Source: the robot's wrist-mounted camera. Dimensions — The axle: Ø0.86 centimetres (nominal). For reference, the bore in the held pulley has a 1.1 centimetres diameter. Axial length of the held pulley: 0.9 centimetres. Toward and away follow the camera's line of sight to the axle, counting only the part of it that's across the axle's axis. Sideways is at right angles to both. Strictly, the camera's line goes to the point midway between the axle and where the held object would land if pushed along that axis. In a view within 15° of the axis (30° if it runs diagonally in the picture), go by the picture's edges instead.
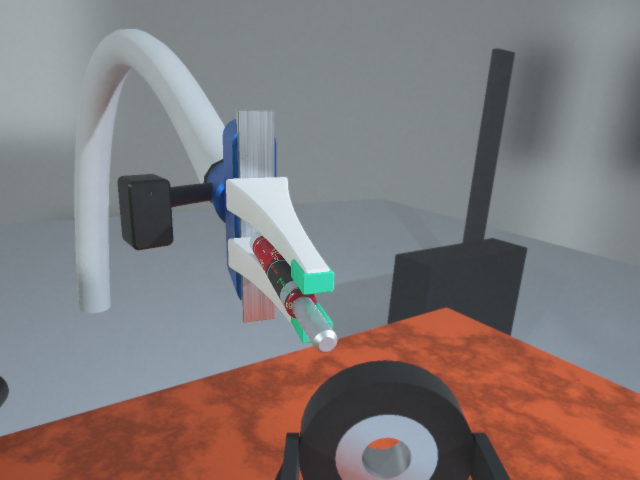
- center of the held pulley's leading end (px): (381, 430)
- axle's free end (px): (326, 344)
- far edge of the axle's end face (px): (330, 349)
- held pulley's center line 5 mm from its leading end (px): (384, 444)
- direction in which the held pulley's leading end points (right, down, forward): [0.00, -0.29, 0.96]
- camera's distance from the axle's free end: 16.3 cm
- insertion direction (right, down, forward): [-0.31, -0.30, 0.90]
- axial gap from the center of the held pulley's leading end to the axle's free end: 47 mm
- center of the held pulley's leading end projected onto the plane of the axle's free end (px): (320, 335)
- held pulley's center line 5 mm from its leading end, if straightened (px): (390, 444)

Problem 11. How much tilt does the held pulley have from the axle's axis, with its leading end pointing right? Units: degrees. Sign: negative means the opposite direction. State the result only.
15

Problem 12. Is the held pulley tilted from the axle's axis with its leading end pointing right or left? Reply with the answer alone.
right

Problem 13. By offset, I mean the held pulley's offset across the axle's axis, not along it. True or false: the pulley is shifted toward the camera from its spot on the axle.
True

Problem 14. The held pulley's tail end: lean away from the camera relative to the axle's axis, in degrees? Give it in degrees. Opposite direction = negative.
-10

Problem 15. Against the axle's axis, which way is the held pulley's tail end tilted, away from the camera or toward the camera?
toward
